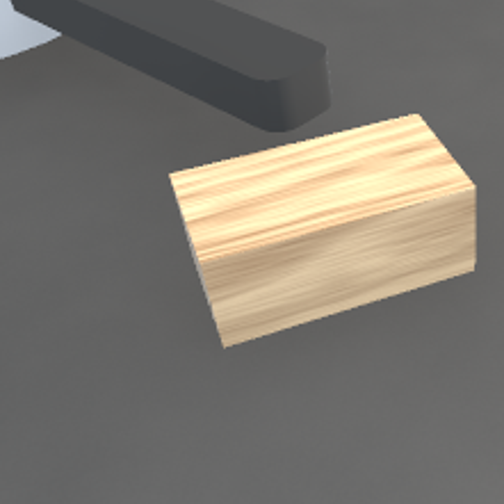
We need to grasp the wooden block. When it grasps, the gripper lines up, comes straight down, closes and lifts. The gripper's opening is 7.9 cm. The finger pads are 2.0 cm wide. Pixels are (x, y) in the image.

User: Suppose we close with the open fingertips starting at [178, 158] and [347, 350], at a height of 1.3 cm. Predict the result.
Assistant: It's held firmly, and lifts cleanly.
